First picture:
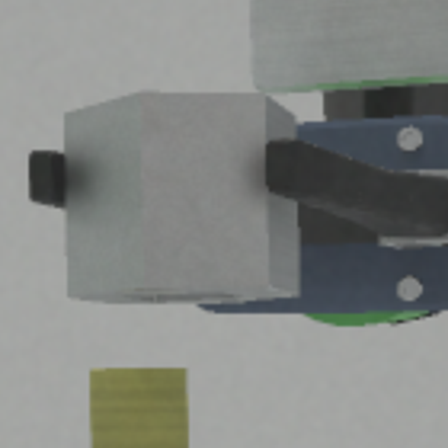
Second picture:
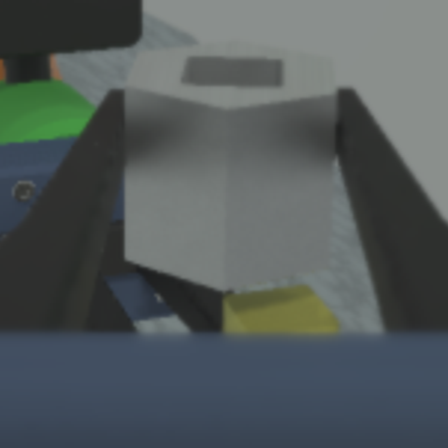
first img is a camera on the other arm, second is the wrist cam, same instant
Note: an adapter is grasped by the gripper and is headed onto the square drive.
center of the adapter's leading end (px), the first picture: [185, 297]
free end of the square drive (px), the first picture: [138, 368]
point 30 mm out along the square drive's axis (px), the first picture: [135, 142]
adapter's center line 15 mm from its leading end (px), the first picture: [182, 182]
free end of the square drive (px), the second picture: [280, 309]
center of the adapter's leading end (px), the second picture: [229, 240]
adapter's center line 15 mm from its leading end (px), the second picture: [231, 135]
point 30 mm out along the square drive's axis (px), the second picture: [284, 96]
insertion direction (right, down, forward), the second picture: [0.00, 0.98, 0.18]
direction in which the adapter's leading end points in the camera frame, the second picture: [-0.02, 0.98, 0.19]
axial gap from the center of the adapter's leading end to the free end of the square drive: 9.2 mm
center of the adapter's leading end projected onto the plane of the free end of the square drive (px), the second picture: [228, 303]
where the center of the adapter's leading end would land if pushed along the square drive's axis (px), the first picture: [186, 367]
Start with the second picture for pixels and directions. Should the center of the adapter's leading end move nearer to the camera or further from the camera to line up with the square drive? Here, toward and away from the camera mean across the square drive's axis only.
nearer
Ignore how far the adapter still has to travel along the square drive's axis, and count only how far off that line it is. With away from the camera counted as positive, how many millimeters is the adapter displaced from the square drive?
1.5 mm
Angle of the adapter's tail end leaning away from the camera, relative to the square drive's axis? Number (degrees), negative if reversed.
-1
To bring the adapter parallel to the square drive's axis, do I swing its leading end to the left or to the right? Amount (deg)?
1° right
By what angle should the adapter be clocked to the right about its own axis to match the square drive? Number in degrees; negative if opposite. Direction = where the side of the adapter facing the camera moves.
+21
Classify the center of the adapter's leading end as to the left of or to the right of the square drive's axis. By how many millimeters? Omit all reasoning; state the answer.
7.1 mm left
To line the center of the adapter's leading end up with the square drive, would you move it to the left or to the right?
right
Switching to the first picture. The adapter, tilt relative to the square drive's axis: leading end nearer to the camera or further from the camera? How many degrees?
1° nearer
